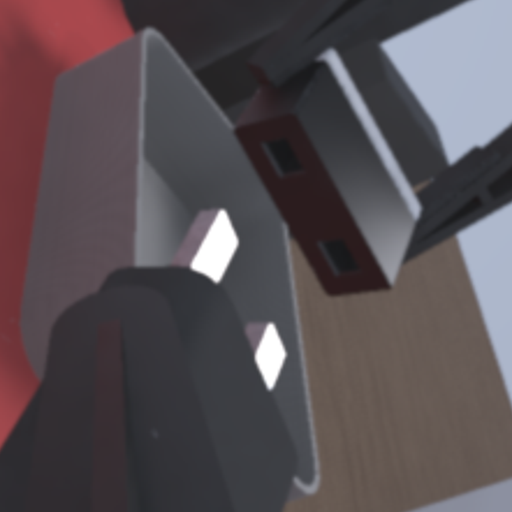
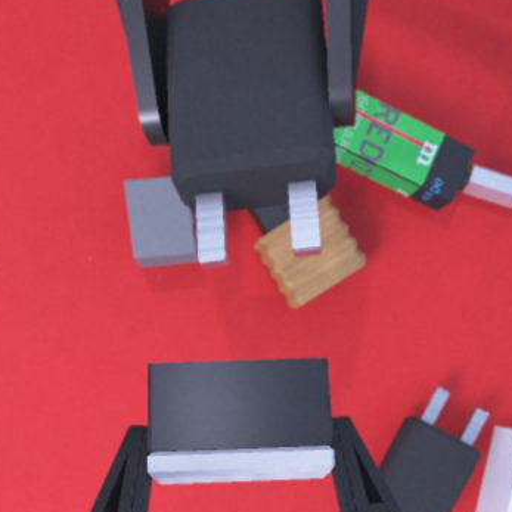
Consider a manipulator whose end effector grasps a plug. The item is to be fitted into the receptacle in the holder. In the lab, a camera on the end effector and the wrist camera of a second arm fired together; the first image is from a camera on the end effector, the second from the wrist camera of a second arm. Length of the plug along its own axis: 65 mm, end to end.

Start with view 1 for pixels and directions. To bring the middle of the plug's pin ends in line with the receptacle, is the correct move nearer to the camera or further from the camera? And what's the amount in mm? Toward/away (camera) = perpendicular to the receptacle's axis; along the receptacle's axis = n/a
3.7 mm further

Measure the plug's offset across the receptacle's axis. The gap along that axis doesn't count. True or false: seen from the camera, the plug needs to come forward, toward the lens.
False

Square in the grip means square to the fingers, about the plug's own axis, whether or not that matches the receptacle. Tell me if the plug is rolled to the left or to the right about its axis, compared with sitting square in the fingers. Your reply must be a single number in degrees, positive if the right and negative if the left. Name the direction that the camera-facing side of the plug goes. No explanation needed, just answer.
-5.7

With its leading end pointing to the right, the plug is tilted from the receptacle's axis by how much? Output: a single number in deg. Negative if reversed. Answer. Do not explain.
-1.9

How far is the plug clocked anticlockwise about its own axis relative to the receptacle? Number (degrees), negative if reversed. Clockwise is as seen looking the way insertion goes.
-8.7

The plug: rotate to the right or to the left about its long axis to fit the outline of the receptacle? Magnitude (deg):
8.7° left

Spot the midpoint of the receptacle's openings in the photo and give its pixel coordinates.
(311,208)

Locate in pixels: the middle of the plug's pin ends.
(243,281)

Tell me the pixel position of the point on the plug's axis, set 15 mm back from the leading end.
(211,349)

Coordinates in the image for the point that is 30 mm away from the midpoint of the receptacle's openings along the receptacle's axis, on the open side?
(254,324)

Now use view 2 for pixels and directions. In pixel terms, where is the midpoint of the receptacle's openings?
(238,370)

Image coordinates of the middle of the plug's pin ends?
(259,258)

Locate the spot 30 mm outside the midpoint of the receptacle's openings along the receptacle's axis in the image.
(234,246)

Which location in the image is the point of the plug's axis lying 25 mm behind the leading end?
(254,161)

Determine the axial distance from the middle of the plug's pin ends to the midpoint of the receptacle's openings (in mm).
26.8

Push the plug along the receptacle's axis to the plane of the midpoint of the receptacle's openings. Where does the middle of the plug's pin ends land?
(264,369)

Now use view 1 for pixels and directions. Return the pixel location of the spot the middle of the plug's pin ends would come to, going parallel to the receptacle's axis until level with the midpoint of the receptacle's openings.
(296,181)
